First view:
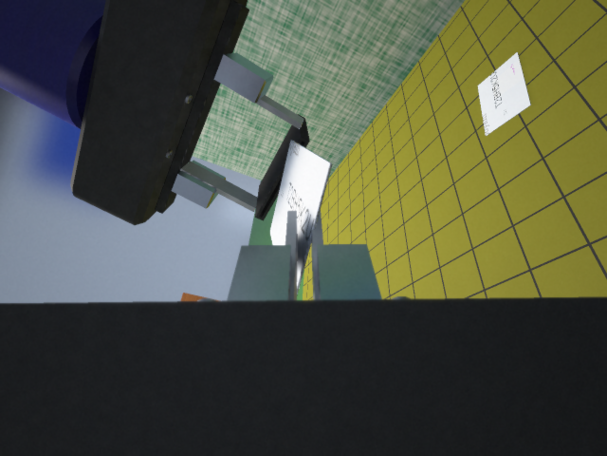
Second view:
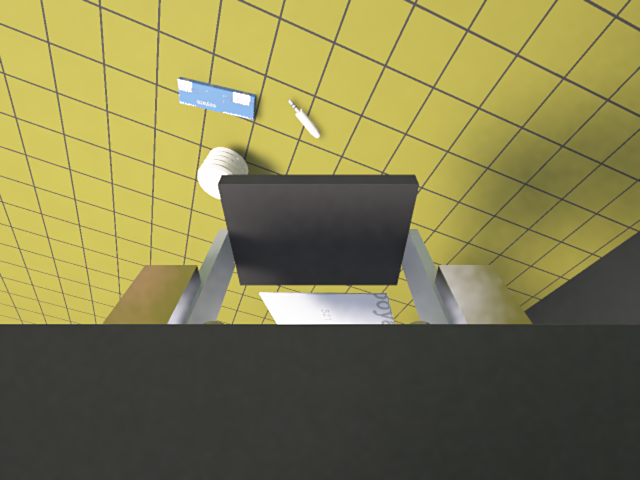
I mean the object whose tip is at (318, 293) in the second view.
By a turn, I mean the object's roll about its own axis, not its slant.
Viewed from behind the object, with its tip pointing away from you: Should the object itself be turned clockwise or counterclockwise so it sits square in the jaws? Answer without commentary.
counterclockwise
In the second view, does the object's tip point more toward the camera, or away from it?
toward
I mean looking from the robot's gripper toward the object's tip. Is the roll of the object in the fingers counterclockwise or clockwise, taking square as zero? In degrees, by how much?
clockwise, 15°
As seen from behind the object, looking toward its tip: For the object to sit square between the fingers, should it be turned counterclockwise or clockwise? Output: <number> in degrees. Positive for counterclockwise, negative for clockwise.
15
